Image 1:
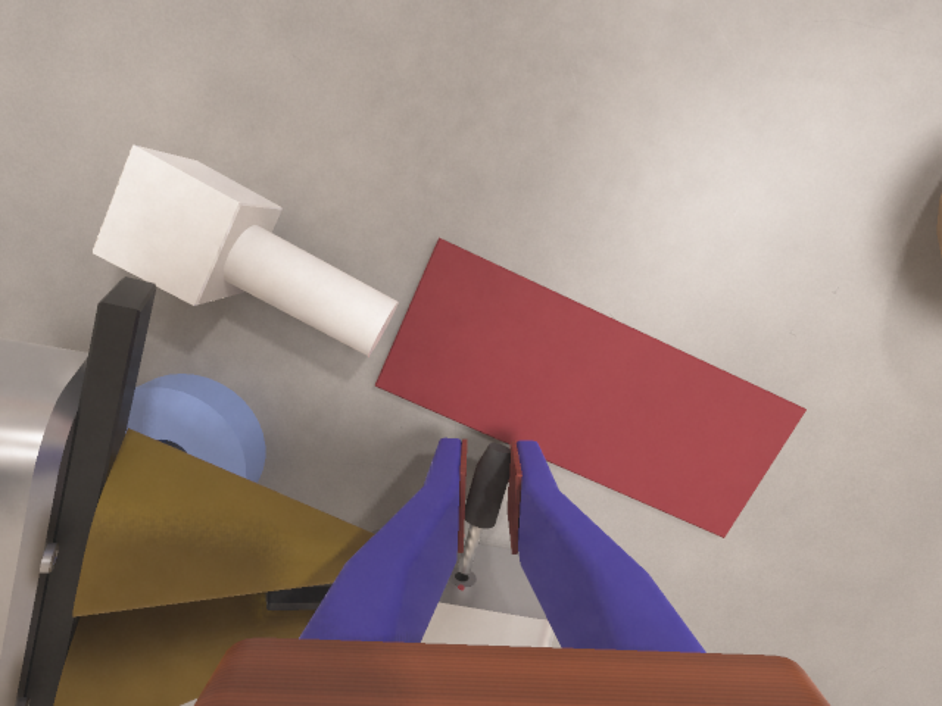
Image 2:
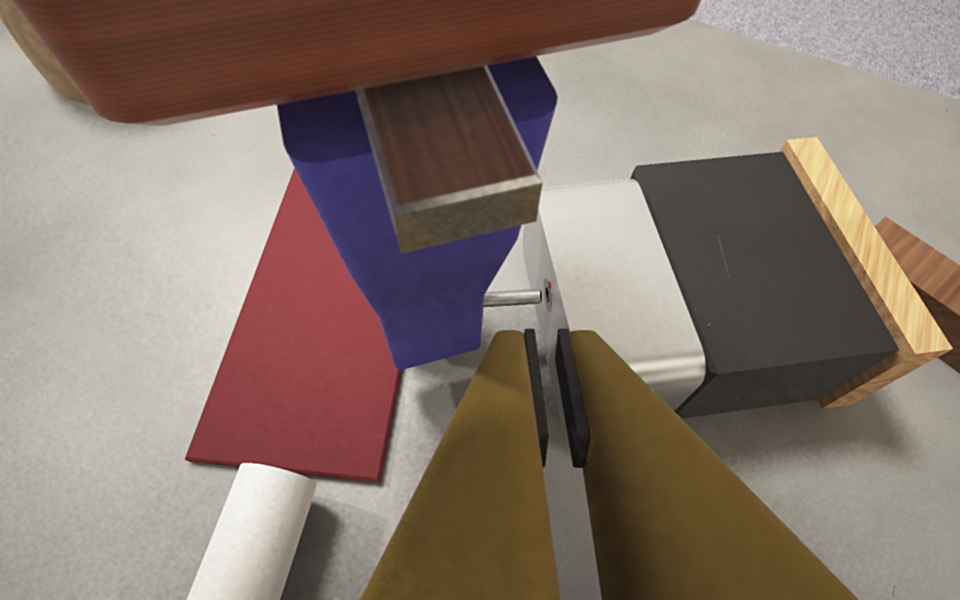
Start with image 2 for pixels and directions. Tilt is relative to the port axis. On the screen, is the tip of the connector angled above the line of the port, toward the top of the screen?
No

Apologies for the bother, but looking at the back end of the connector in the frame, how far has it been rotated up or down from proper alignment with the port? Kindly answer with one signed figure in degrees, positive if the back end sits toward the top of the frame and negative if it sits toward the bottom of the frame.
+3°
